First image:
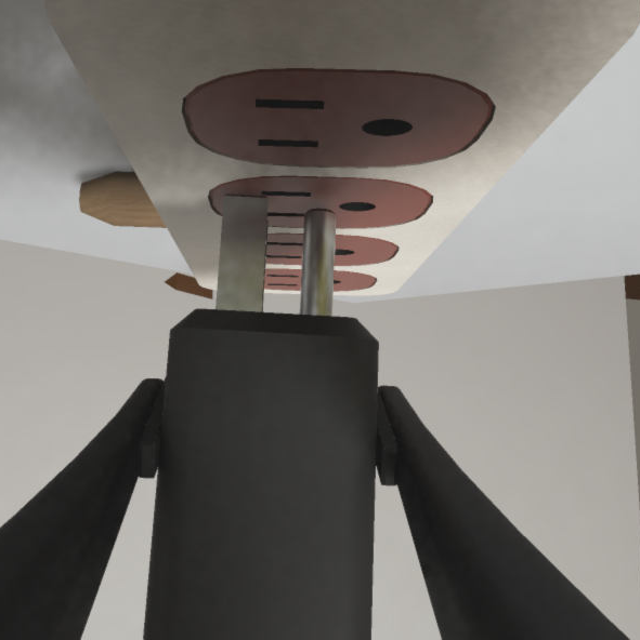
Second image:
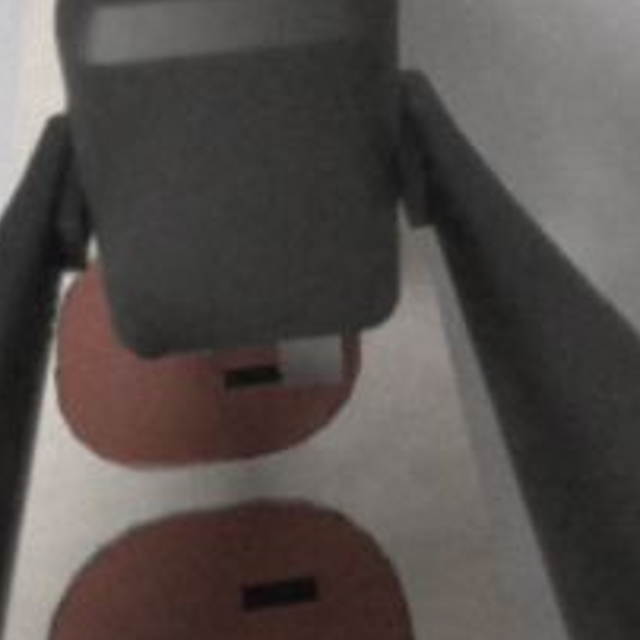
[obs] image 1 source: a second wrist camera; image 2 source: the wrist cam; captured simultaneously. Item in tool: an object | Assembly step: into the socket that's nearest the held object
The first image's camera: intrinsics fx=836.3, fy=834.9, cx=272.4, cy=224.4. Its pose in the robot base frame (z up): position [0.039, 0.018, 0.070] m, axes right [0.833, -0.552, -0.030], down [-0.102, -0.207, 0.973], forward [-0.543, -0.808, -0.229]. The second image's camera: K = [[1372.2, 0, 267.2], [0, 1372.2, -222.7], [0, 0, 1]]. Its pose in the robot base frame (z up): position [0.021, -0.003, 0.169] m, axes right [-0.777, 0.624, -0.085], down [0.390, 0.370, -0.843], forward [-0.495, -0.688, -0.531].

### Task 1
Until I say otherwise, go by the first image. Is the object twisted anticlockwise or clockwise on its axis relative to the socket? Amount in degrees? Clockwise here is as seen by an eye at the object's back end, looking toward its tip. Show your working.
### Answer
Across its tip, its midline runs from (227, 206) to (335, 212)
Matched to the socket, that would run from (227, 206) to (335, 212)
So it's rolled about 0°
=> 0°

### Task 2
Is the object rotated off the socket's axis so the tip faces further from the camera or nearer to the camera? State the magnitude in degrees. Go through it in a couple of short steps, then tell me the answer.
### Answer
If it were straight, the object would be seen about 76° from end-on
It's seen about 75° from end-on
Its back end leans 76 - 75 = 1° nearer to the camera, so its tip points further from the camera
=> further, 1°

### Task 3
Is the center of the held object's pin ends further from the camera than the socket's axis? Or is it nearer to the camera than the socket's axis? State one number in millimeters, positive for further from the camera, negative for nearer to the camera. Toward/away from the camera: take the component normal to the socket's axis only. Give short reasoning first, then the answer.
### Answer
The first image: tip at (281, 209), socket at (319, 205)
The second image: tip at (258, 333), socket at (206, 330)
Let g be the gap along the axis, d the offset away from the first image's camera, and s the offset to the right in the first image
s ≈ -5.7 mm
In the first image it looks 0.7 mm out along the axis: 0.97 g + 0.25 d + 0.01 s = 0.7
In the second image it looks -1.5 mm out along the axis: 0.6 g + 0.8 d + 0.05 s = -1.5
Solving: g = 1.5 mm, d = -2.6 mm
=> -2.6

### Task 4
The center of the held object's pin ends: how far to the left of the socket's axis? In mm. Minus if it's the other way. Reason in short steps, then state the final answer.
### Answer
Tip at (281, 209), socket at (319, 205)
Gap along the axis ≈ 1.4 mm
Pushed straight in, it lands at (281, 200)
Its miss has a component of 37.4 px to the left
Scale that way ≈ 6.58 px/mm
Offset = 37.4 / 6.58 = 5.7 mm
=> 5.7

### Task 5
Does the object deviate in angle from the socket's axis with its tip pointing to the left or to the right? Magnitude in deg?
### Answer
right, 1°
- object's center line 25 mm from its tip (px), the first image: (272, 377)
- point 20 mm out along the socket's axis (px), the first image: (316, 336)
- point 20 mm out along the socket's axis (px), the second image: (185, 208)
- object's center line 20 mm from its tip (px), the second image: (246, 212)
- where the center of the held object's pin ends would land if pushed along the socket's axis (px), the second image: (259, 341)
